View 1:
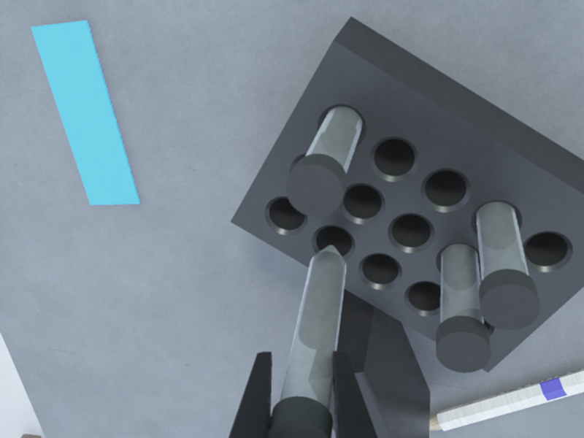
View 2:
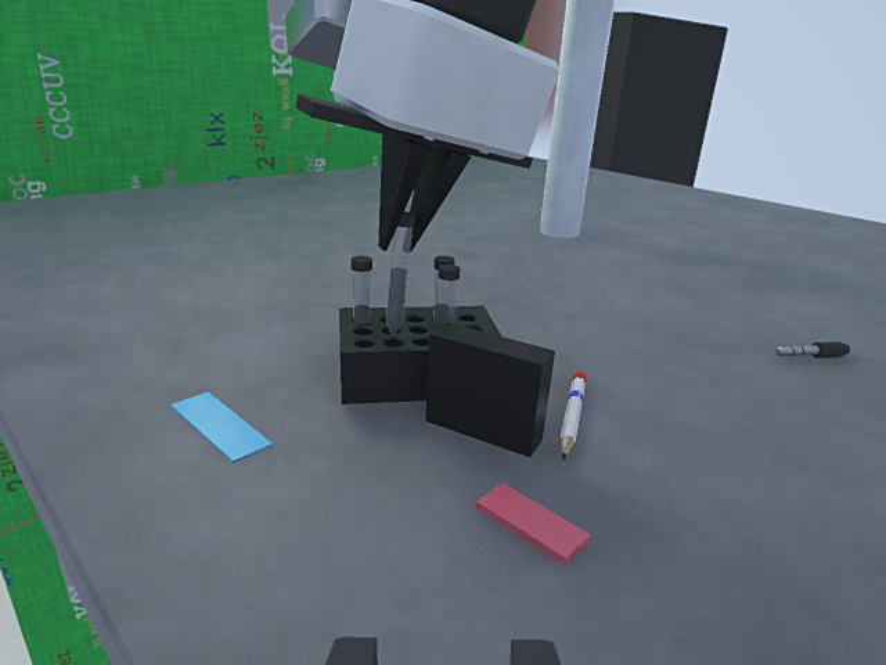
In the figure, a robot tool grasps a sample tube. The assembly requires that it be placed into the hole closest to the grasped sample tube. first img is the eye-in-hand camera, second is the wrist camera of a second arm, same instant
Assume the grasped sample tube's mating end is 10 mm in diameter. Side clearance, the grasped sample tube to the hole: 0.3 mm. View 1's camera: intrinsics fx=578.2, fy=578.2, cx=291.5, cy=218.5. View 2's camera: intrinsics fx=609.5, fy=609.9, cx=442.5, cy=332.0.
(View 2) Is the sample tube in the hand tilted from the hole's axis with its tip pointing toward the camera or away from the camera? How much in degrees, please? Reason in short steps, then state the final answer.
If it were straight, the sample tube would be seen about 65° from end-on
It's seen about 67° from end-on
Its tail end leans 67 - 65 = 2° away from the camera, so its tip points toward the camera
=> toward, 2 degrees

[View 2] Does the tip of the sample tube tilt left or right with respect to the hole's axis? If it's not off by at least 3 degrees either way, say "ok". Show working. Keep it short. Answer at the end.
Tip at (393, 334)
50 mm back along its center line: (401, 245)
If it were straight, that would be at (394, 246)
The difference has a component of 6.3 px right
At about 1.94 px/mm, that's 6.3 / 1.94 = 3.2 mm
Its tail end leans asin(3.2 / 50) = 4° that way, so its tip points left
=> left
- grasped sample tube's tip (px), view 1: (331, 248)
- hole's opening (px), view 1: (333, 244)
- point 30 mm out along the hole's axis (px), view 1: (313, 307)
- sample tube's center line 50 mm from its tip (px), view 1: (309, 376)
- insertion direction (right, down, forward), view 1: [0.22, -0.48, 0.85]
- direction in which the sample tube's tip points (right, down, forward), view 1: [0.15, -0.49, 0.86]
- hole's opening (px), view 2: (393, 341)
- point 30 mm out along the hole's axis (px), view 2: (394, 290)
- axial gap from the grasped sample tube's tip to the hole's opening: 3.9 mm
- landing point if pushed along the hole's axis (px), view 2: (393, 341)
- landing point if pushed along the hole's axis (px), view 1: (333, 241)

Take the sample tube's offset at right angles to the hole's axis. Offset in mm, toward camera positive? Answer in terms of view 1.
0.8 mm

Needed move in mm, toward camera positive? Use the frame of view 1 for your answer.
-0.8 mm
